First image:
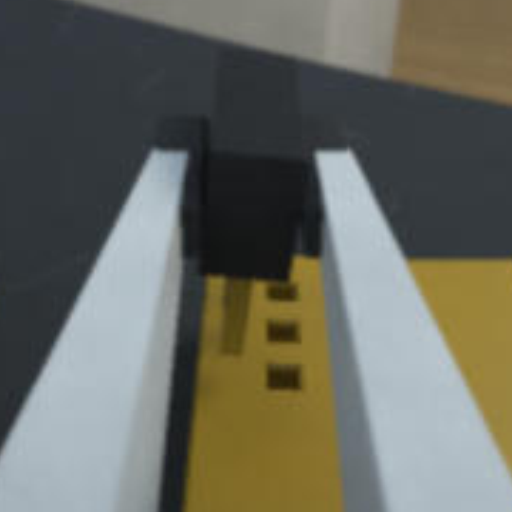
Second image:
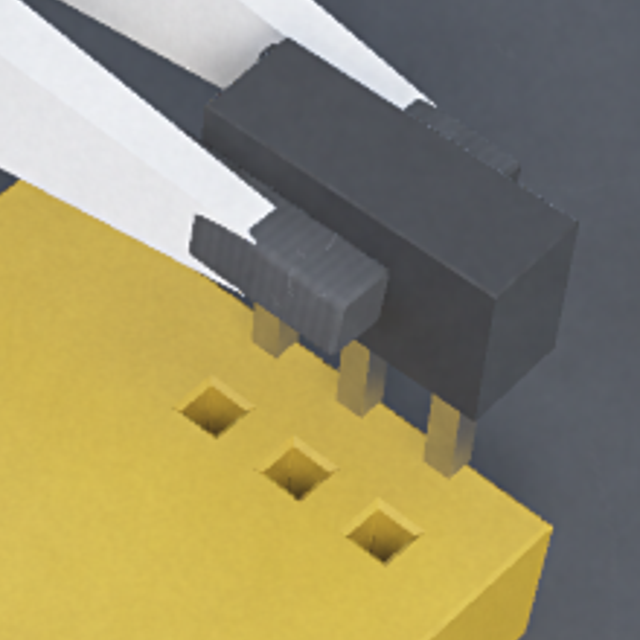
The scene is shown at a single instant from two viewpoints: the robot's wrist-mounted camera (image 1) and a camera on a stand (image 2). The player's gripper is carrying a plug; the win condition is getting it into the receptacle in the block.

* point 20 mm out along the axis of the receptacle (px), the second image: (314, 355)
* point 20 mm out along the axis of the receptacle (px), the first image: (292, 237)
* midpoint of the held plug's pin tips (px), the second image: (359, 399)
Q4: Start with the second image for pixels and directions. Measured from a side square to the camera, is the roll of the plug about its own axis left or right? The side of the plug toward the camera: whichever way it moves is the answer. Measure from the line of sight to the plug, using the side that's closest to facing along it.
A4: left
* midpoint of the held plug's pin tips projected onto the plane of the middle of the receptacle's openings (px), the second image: (354, 427)
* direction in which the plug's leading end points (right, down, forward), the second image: [0.07, 0.60, 0.80]
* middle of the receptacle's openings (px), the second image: (296, 468)
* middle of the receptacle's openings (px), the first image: (281, 331)
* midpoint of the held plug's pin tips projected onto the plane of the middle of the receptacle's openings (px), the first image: (230, 324)
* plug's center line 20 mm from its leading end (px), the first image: (245, 207)
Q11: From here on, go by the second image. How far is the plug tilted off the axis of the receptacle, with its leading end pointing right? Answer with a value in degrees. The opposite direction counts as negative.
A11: 2
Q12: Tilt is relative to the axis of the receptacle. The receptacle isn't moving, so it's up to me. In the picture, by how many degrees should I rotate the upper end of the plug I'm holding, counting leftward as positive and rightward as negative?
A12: -2°
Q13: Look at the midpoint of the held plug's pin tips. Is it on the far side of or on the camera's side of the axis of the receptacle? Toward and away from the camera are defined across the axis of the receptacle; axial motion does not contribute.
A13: far side
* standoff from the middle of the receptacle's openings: 5 mm
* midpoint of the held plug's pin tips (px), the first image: (232, 302)
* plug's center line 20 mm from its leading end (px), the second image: (373, 285)
